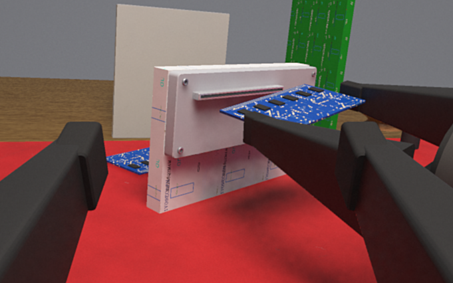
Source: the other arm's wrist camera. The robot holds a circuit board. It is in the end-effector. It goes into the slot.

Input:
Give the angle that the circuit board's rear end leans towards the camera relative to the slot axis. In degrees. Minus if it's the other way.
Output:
+1

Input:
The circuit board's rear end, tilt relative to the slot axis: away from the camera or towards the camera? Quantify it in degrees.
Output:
towards, 1°

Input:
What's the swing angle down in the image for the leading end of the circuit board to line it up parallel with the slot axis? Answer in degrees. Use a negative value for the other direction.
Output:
+3

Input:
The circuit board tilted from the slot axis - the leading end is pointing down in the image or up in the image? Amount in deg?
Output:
up, 3°

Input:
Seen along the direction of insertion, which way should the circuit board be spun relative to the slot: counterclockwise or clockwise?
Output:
It should be spun clockwise.

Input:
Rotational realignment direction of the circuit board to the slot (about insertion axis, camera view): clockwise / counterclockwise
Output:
clockwise
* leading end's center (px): [265, 96]
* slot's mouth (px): [245, 92]
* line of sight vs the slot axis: 51°
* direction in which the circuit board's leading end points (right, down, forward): [-0.70, -0.28, 0.66]
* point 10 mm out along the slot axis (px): [256, 95]
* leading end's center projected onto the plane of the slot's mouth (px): [246, 92]
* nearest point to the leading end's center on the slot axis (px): [264, 97]
